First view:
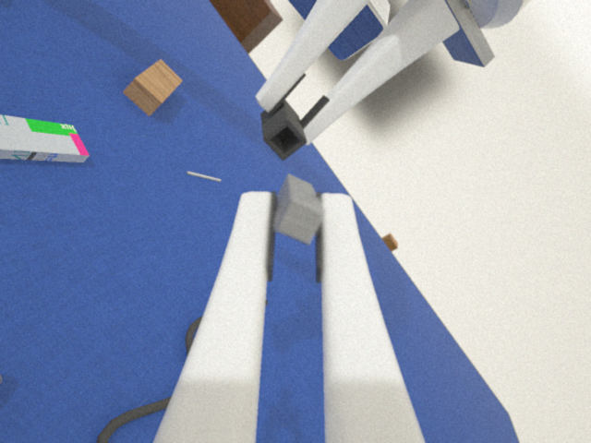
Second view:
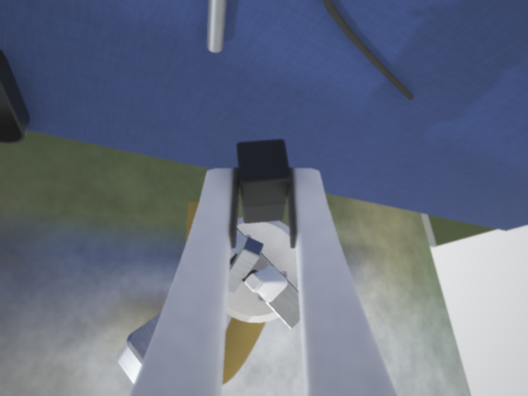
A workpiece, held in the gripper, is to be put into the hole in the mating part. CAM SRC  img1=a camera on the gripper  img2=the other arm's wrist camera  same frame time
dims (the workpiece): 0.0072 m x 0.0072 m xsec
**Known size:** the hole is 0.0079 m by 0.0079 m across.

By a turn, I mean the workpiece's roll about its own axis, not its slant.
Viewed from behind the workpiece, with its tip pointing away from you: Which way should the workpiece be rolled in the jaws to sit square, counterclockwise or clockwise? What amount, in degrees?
24 degrees counterclockwise

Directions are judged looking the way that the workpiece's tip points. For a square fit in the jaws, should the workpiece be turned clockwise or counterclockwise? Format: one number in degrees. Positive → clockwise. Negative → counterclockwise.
-24
